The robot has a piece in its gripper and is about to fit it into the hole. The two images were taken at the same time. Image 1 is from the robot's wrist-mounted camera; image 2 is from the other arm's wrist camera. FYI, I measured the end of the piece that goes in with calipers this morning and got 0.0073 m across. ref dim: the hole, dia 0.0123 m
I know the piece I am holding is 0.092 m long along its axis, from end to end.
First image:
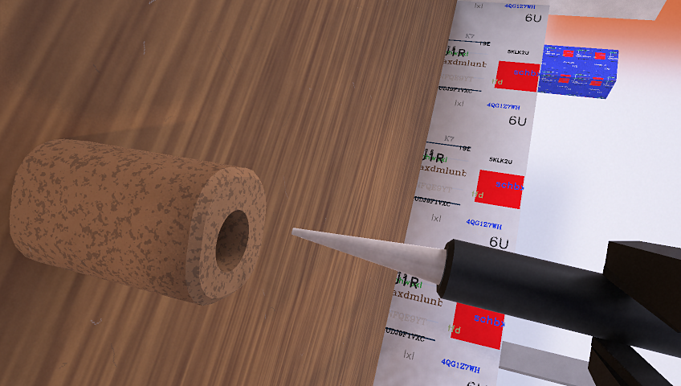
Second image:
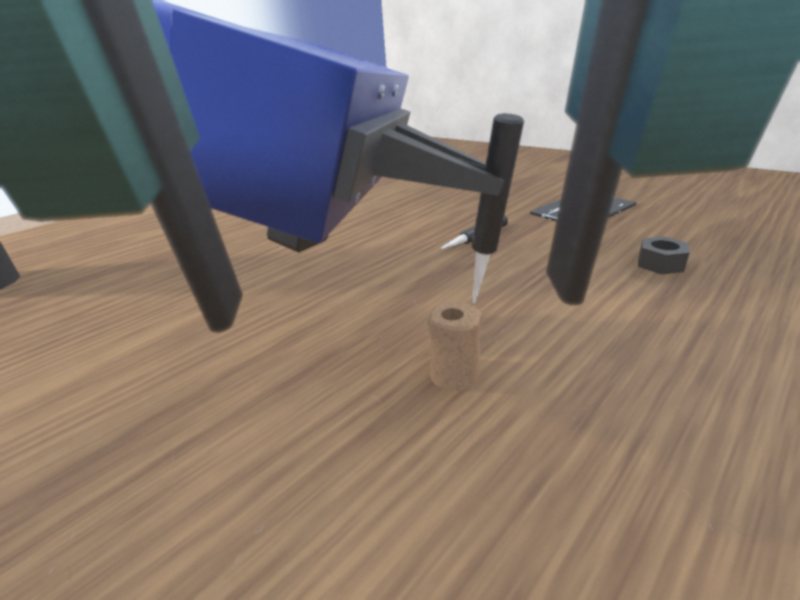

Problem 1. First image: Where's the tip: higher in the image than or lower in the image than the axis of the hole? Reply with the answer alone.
Higher
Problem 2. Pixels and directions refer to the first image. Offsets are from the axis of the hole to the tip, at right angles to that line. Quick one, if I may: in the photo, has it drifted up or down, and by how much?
Up, 4.4 mm
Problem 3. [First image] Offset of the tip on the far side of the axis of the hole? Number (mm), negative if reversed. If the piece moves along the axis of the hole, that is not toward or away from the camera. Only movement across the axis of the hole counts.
+10.3
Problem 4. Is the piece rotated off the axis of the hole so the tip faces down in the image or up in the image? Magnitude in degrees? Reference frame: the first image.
2° up
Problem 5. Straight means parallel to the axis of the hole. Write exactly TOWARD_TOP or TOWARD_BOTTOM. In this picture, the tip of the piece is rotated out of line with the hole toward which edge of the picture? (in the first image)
TOWARD_TOP
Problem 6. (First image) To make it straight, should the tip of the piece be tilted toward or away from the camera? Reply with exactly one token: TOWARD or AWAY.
AWAY
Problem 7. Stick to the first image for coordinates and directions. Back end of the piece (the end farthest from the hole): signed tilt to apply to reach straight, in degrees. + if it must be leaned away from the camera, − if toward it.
-9°
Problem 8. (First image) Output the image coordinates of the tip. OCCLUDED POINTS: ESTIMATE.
(292, 231)
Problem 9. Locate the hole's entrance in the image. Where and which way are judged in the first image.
(233, 241)
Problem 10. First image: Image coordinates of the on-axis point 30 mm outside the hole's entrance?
(383, 273)
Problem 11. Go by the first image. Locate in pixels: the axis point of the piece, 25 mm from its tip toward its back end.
(408, 259)
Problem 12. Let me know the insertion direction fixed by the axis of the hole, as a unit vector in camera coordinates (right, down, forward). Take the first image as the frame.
[-0.95, -0.16, 0.28]
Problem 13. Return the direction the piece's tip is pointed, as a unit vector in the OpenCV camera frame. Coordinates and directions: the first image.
[-0.97, -0.22, 0.12]
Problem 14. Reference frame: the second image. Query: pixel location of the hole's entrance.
(452, 314)
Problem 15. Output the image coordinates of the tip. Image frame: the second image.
(473, 302)
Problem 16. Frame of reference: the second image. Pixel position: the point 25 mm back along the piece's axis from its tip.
(481, 261)
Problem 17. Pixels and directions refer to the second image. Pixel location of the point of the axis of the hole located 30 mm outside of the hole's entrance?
(451, 263)
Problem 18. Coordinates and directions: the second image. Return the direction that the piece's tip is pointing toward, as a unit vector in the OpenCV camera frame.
[-0.05, 0.80, 0.60]
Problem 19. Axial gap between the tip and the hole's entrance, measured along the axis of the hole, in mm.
7.6 mm
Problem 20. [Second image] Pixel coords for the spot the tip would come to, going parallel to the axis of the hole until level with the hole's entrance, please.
(473, 314)
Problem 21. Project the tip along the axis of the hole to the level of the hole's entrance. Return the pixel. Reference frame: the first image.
(260, 224)
